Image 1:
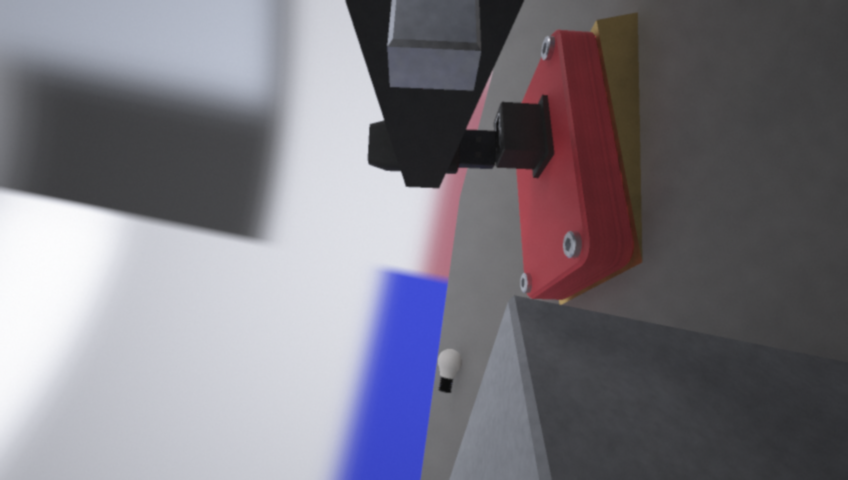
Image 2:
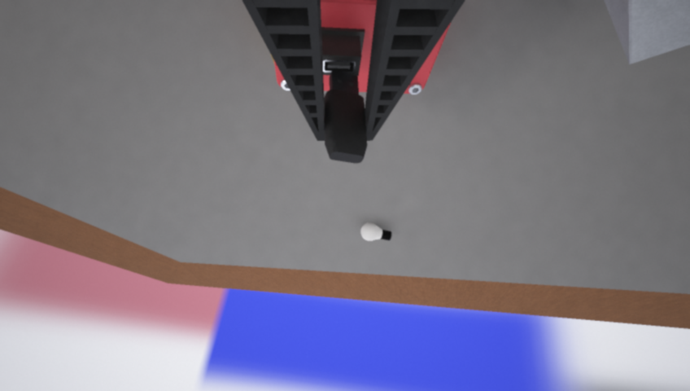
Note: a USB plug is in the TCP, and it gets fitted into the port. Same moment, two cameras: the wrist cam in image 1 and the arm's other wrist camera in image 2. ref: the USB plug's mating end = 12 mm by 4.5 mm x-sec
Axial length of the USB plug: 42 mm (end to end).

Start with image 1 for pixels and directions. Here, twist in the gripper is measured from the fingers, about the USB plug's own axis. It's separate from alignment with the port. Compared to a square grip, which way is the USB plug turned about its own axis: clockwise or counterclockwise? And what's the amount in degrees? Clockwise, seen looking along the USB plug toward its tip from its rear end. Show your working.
Across its tip, its midline runs from (493, 167) to (494, 132)
Square in the fingers, that would run from (495, 165) to (493, 135)
So it's rolled about 17° clockwise
Answer: 17° clockwise

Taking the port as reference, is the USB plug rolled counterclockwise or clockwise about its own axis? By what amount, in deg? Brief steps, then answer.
Across its tip, its midline runs from (493, 167) to (494, 132)
Matched to the port, that would run from (494, 165) to (493, 135)
So it's rolled about 14° clockwise
Answer: 14° clockwise

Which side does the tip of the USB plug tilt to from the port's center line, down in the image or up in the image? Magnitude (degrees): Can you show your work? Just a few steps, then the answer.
Tip at (494, 150)
30 mm back along its center line: (404, 146)
If it were straight, that would be at (404, 145)
The difference has a component of 0.9 px down in the image
At about 3.1 px/mm, that's 0.9 / 3.1 = 0.3 mm
Its rear end leans asin(0.3 / 30) = 1° that way, so its tip points up in the image
Answer: 1° up

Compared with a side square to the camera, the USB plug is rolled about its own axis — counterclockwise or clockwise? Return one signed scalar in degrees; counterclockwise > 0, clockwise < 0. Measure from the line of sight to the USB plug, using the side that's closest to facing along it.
20

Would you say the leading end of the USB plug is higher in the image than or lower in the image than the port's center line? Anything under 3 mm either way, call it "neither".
lower

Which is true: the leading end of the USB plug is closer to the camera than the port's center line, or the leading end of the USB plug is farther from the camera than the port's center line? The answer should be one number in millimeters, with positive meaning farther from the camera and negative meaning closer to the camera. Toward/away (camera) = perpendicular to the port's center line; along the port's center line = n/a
2.8

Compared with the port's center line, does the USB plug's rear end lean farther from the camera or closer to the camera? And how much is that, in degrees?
1° farther
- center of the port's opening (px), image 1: (498, 135)
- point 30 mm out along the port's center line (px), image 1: (405, 129)
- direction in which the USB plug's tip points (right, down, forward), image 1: [1.00, 0.04, 0.03]
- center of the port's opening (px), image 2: (339, 66)
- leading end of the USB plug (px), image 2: (343, 76)
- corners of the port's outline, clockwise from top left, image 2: (324, 61), (354, 62), (352, 71), (324, 70)
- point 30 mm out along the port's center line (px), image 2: (341, 122)
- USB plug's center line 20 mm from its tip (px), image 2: (344, 112)
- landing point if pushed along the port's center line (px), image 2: (343, 76)
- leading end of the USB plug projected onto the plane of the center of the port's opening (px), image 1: (494, 150)

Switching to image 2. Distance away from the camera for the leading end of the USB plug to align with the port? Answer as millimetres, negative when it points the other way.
-5.4
